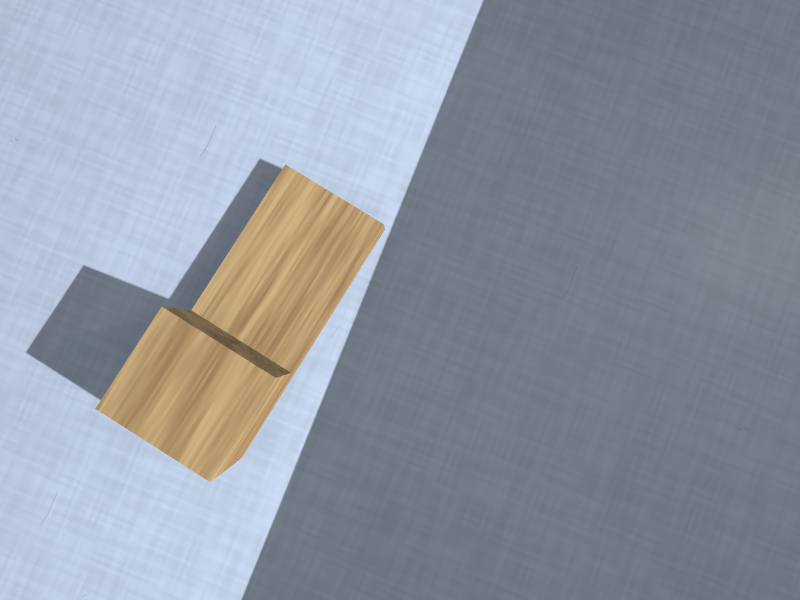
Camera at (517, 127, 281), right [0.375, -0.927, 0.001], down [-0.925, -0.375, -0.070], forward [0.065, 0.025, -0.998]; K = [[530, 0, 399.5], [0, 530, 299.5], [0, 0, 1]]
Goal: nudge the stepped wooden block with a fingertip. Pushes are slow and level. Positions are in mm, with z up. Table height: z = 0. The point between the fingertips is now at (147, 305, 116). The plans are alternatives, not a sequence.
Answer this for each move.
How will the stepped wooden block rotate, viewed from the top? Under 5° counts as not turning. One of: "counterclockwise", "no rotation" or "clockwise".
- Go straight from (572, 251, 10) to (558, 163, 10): clockwise
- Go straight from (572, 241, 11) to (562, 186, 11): clockwise
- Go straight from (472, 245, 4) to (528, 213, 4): clockwise
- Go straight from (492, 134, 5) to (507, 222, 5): counterclockwise
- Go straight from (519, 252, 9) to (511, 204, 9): clockwise
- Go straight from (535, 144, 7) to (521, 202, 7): counterclockwise
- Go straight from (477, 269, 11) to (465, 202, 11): counterclockwise
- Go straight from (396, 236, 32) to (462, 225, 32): clockwise
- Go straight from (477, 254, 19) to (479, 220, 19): no rotation
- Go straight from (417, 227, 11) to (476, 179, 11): counterclockwise
